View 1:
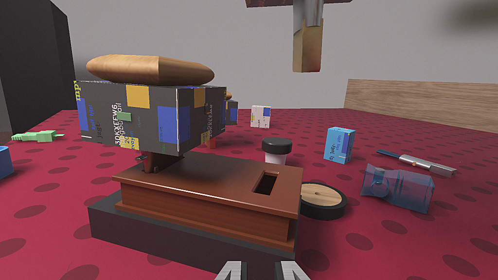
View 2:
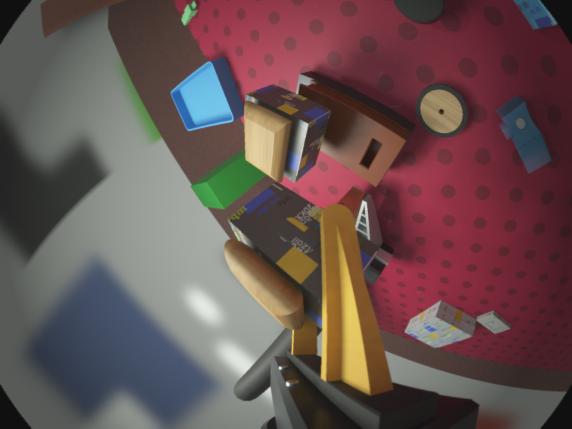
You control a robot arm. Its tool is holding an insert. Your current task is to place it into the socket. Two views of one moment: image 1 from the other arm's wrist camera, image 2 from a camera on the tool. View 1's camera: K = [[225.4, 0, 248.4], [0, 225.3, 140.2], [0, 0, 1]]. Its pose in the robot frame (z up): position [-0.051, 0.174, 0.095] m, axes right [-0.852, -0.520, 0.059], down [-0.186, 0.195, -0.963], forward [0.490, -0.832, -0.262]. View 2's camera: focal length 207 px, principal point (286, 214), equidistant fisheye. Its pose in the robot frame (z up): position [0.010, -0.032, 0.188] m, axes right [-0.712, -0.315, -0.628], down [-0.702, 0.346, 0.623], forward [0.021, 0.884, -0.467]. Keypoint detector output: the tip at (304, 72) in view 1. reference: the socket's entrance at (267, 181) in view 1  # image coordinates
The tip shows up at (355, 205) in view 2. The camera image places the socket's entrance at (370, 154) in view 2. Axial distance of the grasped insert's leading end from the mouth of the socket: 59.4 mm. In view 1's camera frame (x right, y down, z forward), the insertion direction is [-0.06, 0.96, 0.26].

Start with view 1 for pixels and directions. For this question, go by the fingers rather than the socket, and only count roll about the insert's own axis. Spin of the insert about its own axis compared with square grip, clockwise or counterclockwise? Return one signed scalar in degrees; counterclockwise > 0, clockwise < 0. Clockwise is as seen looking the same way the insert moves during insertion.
13

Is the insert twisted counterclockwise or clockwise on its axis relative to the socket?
counterclockwise

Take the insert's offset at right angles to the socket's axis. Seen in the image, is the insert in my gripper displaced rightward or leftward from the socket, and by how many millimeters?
Rightward, 13 mm

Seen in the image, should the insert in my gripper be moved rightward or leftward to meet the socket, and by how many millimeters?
Leftward, 13 mm

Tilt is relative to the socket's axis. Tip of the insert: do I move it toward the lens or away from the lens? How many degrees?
Toward the lens, 3°

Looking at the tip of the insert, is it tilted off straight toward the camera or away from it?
Away

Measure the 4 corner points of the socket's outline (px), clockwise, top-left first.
(264, 170), (278, 172), (269, 194), (252, 191)

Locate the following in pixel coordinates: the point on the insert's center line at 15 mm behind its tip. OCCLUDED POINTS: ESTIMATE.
(305, 38)

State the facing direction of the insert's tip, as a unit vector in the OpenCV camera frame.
[0.03, 0.95, 0.30]

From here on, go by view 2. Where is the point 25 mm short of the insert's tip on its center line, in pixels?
(331, 231)

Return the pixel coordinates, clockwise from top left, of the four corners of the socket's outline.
(372, 138), (381, 144), (367, 169), (359, 164)

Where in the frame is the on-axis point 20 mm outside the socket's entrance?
(361, 165)

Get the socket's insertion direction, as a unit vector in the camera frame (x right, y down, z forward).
[0.63, -0.62, 0.47]

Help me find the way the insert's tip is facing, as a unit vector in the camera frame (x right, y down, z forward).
[0.69, -0.61, 0.39]

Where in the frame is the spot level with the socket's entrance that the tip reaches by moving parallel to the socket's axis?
(384, 162)

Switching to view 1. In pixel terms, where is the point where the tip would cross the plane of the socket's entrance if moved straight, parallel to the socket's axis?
(291, 183)
